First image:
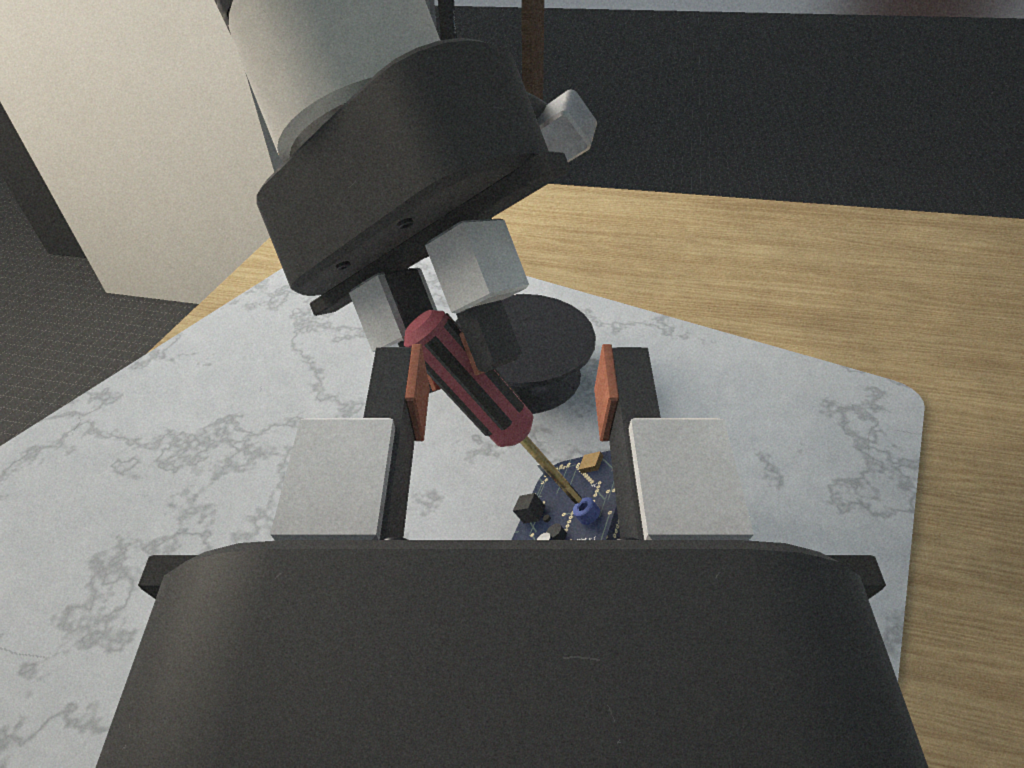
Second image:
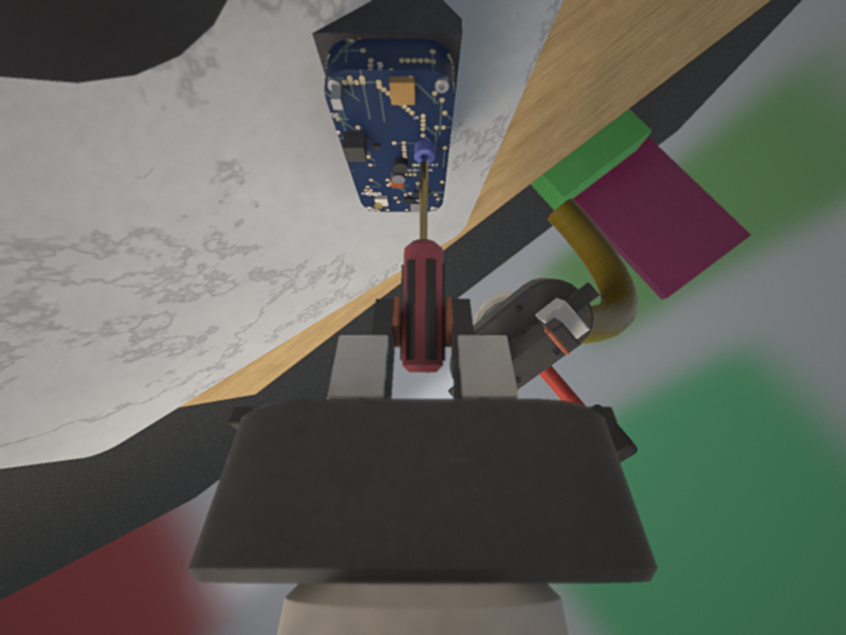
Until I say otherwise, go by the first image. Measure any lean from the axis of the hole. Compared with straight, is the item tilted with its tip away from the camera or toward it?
It's tilted with its tip away from the camera.

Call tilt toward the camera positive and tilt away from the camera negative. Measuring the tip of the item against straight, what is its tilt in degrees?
-2°

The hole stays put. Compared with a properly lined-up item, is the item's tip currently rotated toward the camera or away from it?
The tip is rotated 2° away from the camera.

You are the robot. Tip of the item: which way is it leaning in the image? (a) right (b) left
a
